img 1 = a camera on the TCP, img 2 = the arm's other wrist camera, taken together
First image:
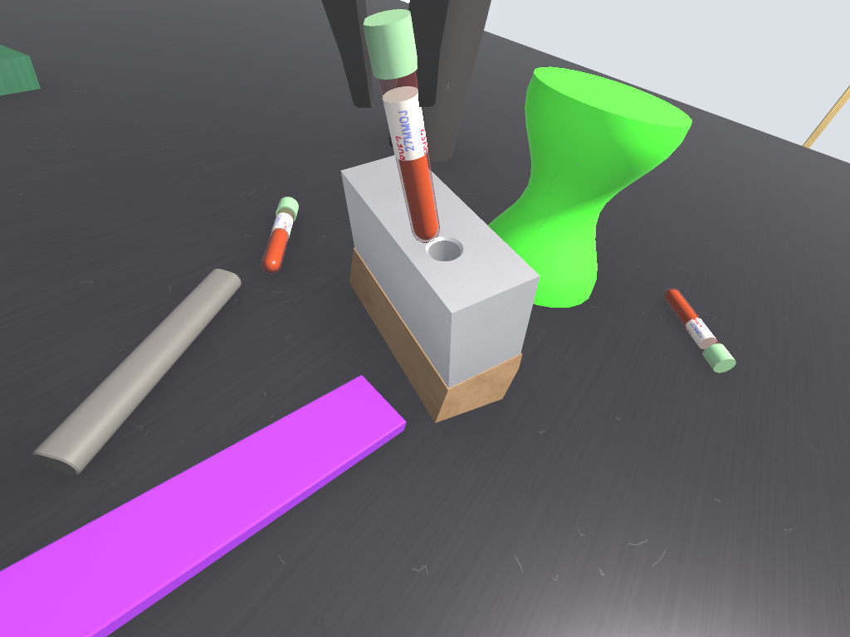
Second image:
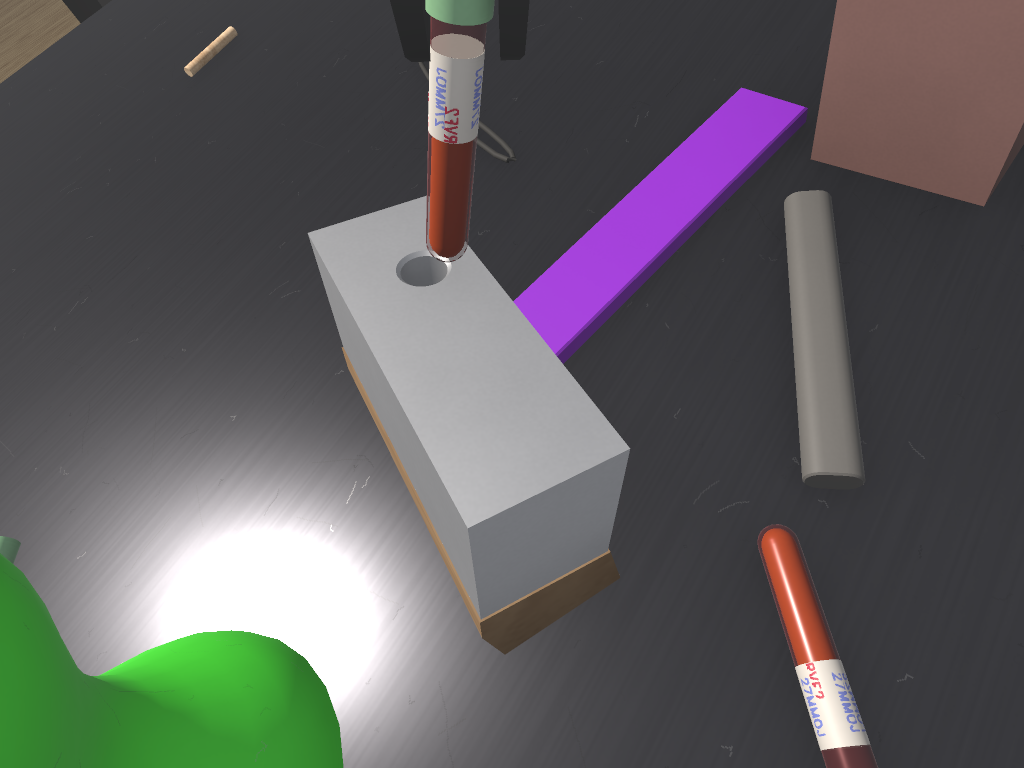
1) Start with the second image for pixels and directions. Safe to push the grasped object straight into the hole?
No. Swing the grasped object's back end 7.5 deg left and 2.2 deg away from the camera, pivoting on its tip. Move the grasped object 4.7 mm left and 1.2 mm away from the camera. Then slide it straight in.

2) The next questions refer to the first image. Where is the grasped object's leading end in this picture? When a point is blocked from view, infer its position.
(427, 239)

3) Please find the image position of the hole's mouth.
(444, 248)

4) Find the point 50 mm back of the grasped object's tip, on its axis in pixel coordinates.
(391, 45)

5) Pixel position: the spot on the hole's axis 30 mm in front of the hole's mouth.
(446, 152)

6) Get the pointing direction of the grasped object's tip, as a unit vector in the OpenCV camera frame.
[0.15, 0.66, 0.74]

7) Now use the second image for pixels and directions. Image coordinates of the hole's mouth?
(423, 267)

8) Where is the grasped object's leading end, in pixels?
(446, 256)

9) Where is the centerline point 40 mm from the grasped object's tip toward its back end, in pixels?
(457, 49)

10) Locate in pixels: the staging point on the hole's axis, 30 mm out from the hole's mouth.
(401, 127)

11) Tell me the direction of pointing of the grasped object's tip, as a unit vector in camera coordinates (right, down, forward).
[-0.12, 0.64, 0.76]

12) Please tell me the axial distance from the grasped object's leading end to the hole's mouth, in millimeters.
3.1 mm

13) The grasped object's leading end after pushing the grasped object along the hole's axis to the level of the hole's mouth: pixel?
(447, 269)

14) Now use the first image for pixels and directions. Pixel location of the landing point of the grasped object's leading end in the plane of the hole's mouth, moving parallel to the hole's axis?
(427, 247)
